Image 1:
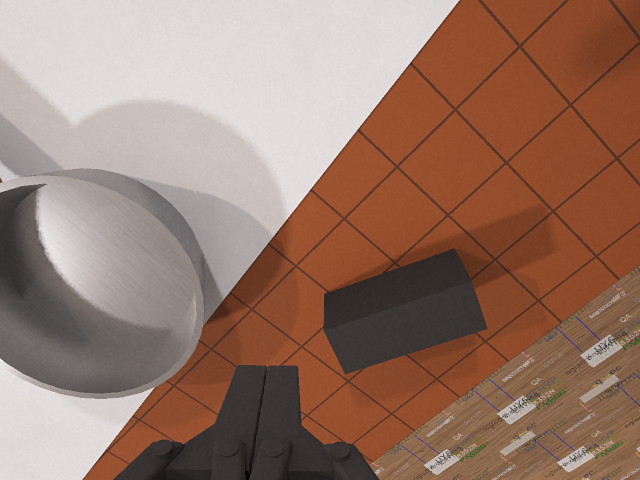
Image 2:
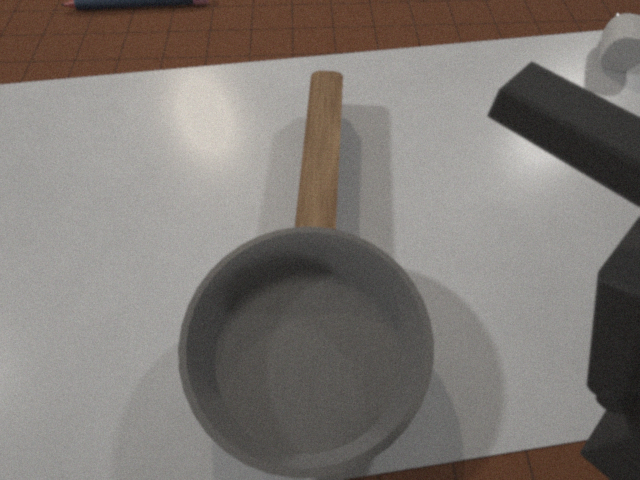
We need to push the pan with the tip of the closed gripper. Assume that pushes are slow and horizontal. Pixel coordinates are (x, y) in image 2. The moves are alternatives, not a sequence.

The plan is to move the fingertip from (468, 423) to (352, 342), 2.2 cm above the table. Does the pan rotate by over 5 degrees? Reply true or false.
false

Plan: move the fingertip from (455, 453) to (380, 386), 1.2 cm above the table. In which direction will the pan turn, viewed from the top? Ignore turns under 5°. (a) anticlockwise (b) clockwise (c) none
c
